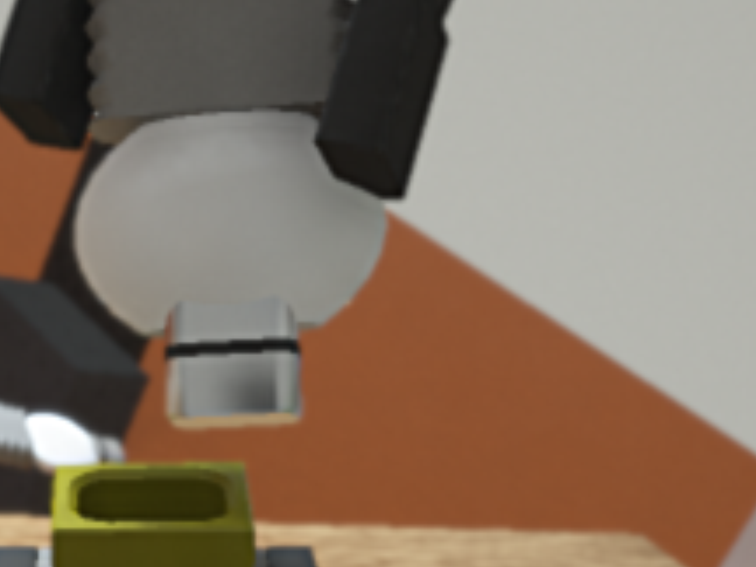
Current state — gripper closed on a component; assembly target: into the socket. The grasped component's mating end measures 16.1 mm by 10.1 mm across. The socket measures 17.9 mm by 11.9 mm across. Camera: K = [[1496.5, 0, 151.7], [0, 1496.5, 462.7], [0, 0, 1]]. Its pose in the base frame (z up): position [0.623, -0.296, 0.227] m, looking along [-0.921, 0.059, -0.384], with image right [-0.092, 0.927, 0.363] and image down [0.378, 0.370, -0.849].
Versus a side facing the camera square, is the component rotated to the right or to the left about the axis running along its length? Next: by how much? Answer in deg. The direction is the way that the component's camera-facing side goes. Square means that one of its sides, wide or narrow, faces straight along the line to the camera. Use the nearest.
Left, 4°
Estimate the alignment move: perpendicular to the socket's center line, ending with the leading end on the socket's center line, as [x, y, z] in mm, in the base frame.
[7.1, -8.6, -3.9]
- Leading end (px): (235, 421)
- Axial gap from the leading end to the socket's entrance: 6.7 mm
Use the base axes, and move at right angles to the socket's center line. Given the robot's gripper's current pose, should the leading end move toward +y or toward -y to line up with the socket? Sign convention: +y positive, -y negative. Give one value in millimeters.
-8.6
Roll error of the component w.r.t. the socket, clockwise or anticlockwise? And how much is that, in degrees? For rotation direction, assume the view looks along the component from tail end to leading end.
Clockwise, 8°
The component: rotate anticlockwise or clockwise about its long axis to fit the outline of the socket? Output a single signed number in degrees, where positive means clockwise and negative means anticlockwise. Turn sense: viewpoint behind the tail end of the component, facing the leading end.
-8
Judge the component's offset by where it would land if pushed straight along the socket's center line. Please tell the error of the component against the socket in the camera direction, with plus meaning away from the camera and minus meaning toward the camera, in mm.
+6.5 mm
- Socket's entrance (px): (151, 494)
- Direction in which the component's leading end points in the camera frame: [0.03, 0.99, -0.11]
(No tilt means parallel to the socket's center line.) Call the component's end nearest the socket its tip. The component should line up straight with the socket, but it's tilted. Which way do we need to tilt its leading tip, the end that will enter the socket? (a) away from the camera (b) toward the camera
a
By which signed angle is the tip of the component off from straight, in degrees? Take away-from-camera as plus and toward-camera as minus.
-33°
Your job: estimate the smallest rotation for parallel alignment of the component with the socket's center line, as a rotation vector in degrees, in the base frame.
[-5, 30, 12]
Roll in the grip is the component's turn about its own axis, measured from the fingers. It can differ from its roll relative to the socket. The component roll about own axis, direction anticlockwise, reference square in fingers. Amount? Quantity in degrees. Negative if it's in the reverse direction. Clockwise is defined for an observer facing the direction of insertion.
+14
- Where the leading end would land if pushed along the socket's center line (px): (234, 470)
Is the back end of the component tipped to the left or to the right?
left
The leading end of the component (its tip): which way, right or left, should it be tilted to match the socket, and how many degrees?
Left, 3°
